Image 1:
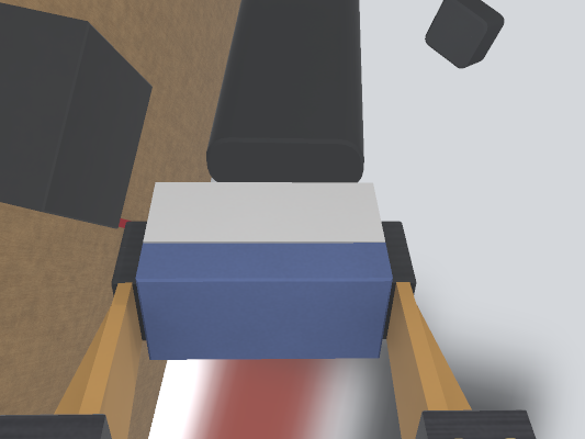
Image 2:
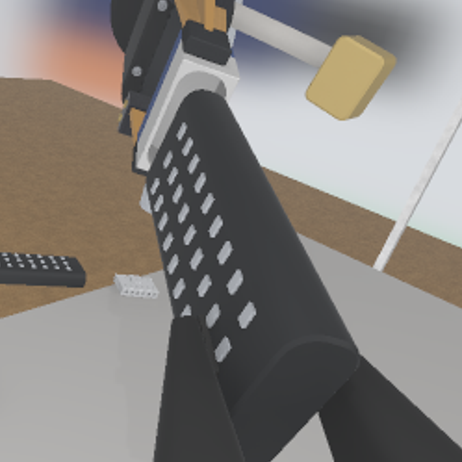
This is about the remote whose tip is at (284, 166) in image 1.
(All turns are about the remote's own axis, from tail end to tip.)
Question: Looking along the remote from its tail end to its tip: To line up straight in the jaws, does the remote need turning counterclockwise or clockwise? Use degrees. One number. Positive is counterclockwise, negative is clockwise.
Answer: 19
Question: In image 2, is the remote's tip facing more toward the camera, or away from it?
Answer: Away
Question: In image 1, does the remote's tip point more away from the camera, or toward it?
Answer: Toward
